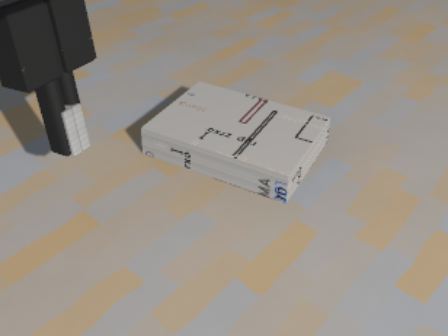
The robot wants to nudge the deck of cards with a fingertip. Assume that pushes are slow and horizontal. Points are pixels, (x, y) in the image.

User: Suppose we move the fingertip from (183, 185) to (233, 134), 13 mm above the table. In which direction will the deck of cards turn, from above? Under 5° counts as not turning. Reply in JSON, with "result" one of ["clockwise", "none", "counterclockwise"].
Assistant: {"result": "none"}
